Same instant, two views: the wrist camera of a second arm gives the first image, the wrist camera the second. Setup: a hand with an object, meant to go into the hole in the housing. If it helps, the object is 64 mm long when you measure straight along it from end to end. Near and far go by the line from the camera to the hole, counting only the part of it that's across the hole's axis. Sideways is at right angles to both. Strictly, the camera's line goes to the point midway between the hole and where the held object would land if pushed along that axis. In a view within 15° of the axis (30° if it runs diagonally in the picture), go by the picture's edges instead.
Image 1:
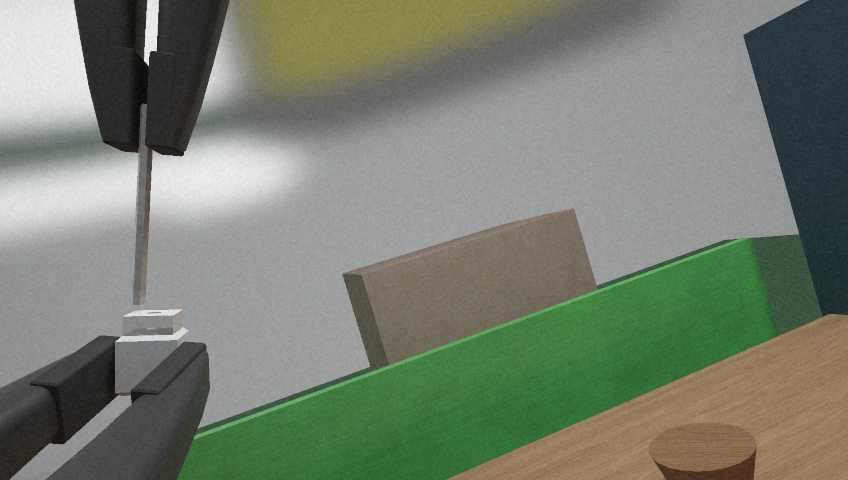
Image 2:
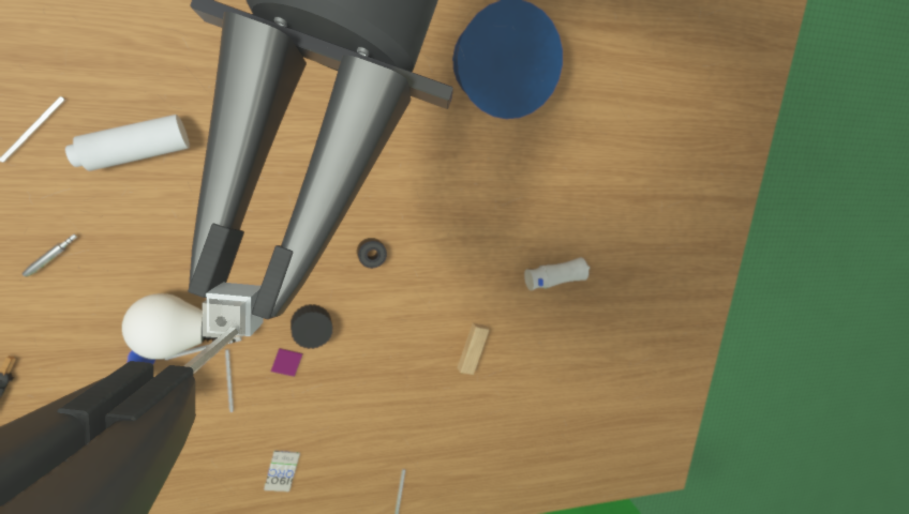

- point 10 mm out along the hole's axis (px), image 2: (210, 331)
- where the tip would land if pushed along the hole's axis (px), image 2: (235, 329)
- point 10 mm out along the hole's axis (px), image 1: (154, 281)
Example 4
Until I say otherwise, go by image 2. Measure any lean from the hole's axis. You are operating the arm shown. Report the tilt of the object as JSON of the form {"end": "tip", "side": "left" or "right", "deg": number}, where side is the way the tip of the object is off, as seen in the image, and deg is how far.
{"end": "tip", "side": "right", "deg": 2.4}
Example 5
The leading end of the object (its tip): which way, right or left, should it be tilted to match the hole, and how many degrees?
Left, 2.4°
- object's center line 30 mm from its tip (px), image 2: (194, 364)
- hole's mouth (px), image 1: (154, 312)
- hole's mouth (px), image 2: (221, 321)
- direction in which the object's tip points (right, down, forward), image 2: [0.03, -0.24, 0.97]
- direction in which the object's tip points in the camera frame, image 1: [-0.05, 1.00, 0.01]
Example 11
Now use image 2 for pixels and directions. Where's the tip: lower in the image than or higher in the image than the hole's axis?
lower
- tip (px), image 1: (138, 305)
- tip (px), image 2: (233, 331)
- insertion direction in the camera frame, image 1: [-0.01, 1.00, 0.01]
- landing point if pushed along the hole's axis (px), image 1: (138, 311)
